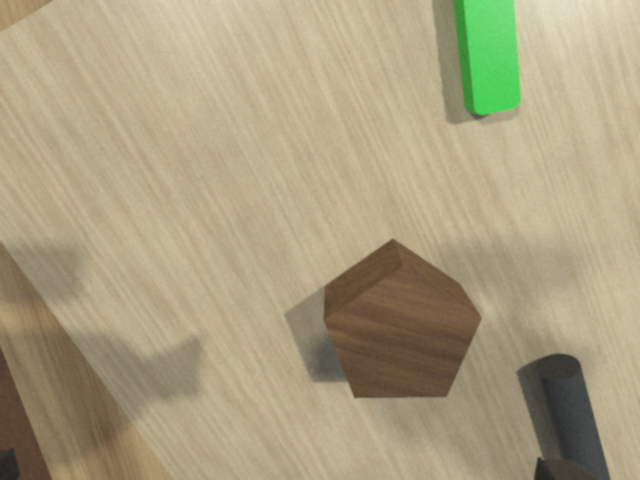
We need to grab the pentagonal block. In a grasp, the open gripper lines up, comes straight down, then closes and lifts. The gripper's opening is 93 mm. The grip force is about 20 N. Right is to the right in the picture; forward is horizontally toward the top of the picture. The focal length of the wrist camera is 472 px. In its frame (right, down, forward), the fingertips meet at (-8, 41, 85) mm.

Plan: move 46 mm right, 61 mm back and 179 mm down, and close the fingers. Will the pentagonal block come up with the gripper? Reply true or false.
true

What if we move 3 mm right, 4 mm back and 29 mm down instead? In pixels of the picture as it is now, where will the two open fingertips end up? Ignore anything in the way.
(109, 383) and (497, 388)

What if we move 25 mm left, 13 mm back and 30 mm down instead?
(3, 412) and (374, 417)

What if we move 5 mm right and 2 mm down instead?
(49, 453) and (556, 462)

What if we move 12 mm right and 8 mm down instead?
(102, 432) and (579, 440)
